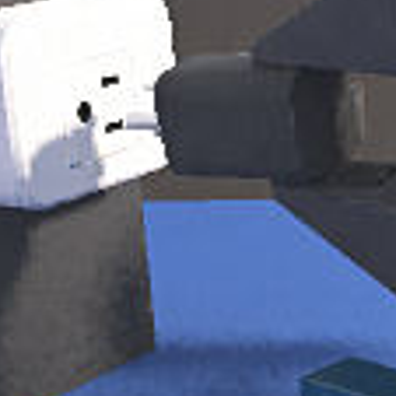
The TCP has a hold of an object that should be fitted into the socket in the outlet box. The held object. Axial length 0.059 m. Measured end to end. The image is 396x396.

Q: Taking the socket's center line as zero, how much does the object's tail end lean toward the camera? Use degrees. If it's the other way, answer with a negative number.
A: 0.6
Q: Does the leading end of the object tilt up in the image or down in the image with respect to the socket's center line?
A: down
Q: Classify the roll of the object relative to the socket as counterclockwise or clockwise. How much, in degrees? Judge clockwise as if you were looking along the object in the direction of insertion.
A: 7.4° counterclockwise
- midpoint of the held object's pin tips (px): (142, 113)
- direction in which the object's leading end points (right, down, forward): [-0.80, -0.05, 0.59]
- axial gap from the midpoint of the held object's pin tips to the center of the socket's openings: 15.6 mm
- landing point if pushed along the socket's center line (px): (98, 111)
